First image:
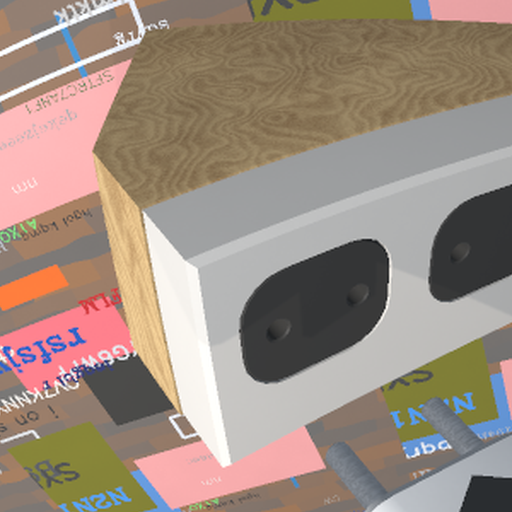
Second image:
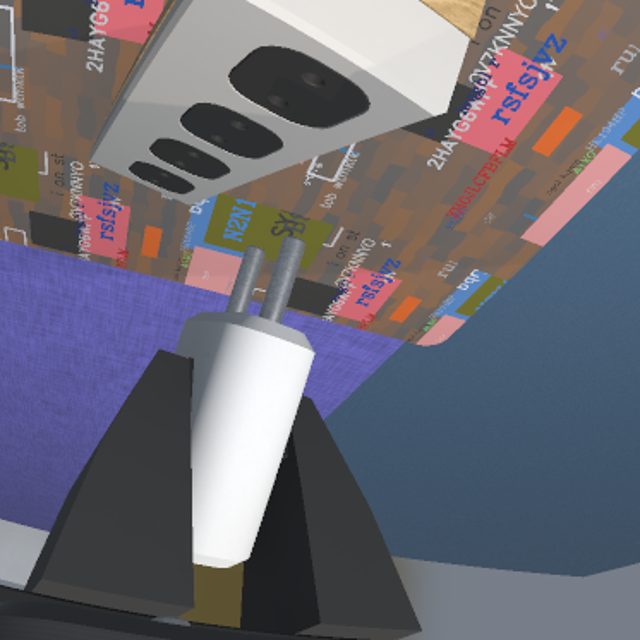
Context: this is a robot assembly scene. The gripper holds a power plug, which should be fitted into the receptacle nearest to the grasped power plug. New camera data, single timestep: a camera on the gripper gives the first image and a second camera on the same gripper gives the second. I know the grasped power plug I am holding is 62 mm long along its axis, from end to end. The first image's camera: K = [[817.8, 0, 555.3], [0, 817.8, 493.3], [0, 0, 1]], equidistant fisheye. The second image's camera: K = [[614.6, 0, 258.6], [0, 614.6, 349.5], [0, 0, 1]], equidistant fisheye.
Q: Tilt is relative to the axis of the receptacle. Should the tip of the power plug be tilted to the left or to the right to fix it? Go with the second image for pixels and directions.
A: The tip should be tilted to the right.

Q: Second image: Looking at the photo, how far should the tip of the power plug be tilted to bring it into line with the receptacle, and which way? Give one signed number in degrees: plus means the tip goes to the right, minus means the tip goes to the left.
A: 3°

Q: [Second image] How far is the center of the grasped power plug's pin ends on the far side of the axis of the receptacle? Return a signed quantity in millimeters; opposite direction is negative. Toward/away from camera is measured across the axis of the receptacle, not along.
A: -7.9

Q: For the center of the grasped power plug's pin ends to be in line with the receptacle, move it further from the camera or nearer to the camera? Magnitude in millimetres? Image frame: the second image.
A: further, 7.9 mm

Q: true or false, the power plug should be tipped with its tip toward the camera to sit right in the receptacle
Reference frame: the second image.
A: true

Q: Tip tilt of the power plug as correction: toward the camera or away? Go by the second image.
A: As correction, the tip should be tilted 2° toward the camera.

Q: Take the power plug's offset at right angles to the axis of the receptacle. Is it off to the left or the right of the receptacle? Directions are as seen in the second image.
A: right
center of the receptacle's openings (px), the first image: (318, 312)
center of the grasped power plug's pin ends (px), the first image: (383, 427)
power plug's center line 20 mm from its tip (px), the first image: (453, 505)
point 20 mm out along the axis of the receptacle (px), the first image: (374, 368)
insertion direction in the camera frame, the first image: [-0.68, -0.65, 0.35]
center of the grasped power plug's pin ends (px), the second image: (274, 243)
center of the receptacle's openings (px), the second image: (295, 91)
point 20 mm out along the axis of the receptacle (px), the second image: (263, 166)
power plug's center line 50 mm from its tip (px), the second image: (198, 481)
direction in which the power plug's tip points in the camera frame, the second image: [0.30, -0.95, 0.06]
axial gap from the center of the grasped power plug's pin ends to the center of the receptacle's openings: 36.9 mm
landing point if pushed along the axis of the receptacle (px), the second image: (335, 91)
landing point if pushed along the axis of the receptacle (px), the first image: (274, 310)

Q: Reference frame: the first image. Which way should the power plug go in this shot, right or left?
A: It should go right.

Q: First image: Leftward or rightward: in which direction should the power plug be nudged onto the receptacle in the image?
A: Rightward
